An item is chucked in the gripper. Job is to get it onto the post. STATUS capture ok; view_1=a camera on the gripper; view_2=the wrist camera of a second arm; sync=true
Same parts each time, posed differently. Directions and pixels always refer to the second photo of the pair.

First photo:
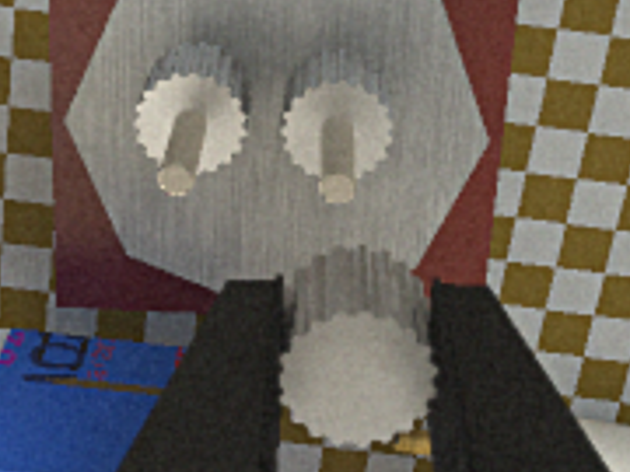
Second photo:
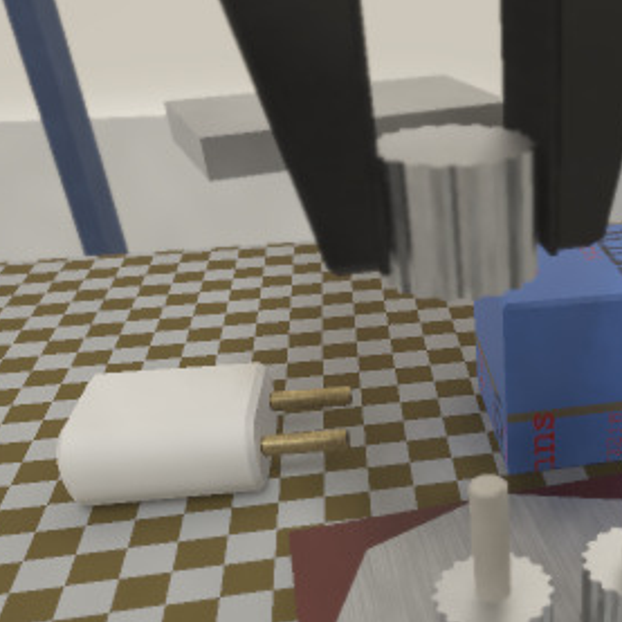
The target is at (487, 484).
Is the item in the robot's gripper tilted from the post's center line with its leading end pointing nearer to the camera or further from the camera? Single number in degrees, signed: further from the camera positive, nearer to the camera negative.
0
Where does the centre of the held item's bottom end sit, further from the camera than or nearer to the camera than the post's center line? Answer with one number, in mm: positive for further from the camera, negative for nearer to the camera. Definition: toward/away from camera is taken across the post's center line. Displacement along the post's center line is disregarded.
0.0
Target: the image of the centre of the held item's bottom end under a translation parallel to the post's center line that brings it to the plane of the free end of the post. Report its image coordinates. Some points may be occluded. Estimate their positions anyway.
(474, 484)
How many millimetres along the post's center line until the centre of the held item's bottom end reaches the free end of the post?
29.8 mm

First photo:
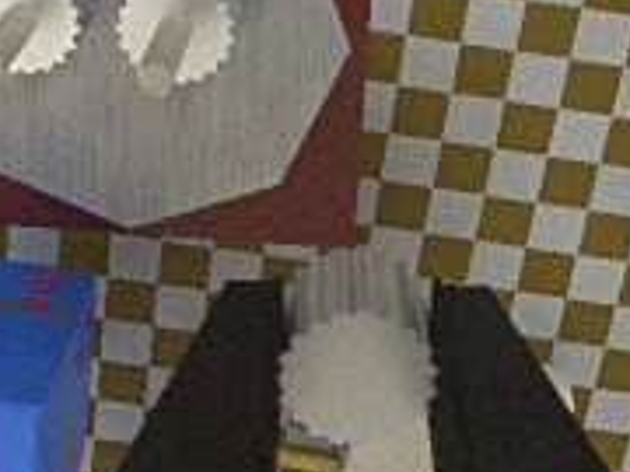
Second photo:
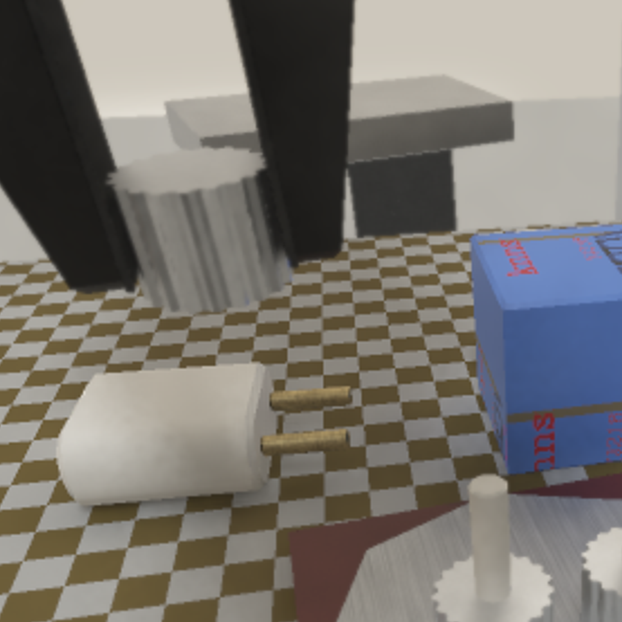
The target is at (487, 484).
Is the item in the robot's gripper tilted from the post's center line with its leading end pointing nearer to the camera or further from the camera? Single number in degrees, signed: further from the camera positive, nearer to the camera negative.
+1
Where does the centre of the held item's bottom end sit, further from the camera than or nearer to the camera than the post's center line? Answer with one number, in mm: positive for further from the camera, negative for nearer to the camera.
+15.3
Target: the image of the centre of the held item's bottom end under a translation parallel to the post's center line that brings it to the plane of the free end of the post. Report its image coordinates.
(260, 453)
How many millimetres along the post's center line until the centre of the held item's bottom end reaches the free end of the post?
25.2 mm

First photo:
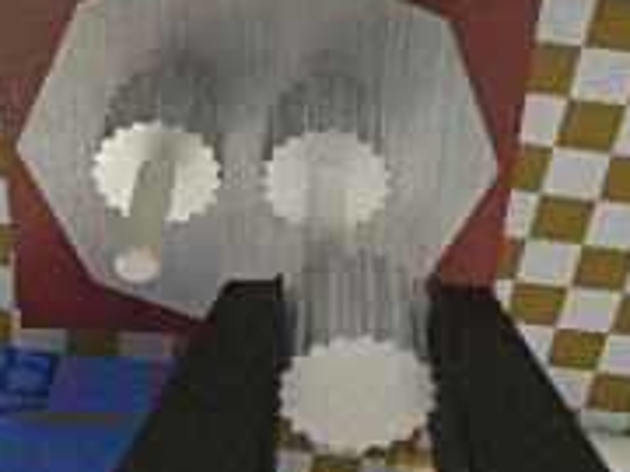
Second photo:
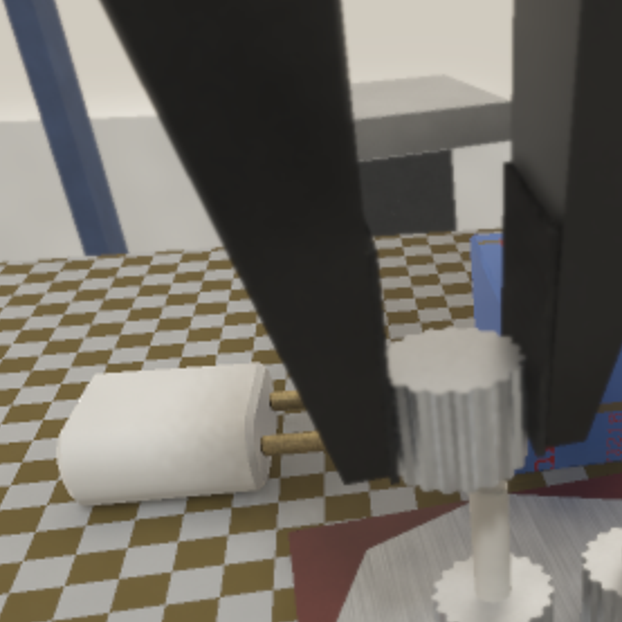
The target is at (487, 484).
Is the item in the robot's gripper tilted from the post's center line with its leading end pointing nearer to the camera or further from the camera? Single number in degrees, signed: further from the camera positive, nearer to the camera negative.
0
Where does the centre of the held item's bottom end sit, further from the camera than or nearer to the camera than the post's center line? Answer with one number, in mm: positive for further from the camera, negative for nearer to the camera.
-0.9
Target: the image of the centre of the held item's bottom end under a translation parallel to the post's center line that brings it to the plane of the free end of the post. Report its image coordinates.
(461, 489)
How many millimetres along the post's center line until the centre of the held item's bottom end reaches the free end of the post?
5.6 mm
